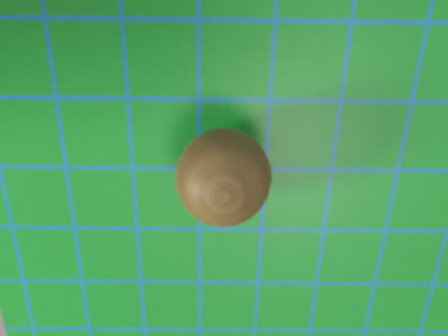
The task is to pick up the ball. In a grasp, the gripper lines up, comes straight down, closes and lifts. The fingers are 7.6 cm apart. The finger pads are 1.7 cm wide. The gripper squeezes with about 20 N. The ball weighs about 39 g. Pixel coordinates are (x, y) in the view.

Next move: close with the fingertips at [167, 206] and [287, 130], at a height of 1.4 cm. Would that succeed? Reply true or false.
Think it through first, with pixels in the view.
Way in: clear.
The fingers overlap it by 3.6 cm from their tips.
Width at the pads: 4.9 cm
Once gripped, the pads press on it head-on.
Weight: about 39 g
Center of mass: [223, 178], 0.1 cm horizontally from the middle of where it's gripped
The pads can hold that.
Answer: true
